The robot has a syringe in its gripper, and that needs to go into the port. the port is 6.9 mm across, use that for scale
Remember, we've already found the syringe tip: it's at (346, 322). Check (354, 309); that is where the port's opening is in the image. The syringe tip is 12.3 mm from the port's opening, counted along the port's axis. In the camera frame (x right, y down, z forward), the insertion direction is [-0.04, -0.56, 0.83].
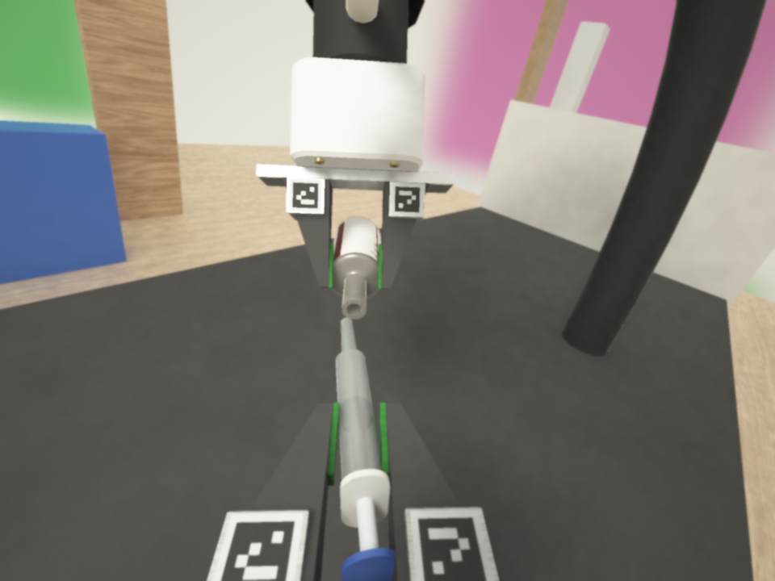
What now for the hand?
Tilt the syringe's rear end 6° left and 5° away from the camera, pivoting on its tip. Shift the syringe 3.0 mm right and 2.3 mm away from the camera. Then guide it straight in.
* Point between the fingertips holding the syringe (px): (359, 408)
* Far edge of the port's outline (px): (353, 315)
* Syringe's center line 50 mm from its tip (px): (355, 412)
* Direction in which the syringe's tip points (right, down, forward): [-0.15, -0.50, 0.85]
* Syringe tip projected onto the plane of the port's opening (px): (347, 305)
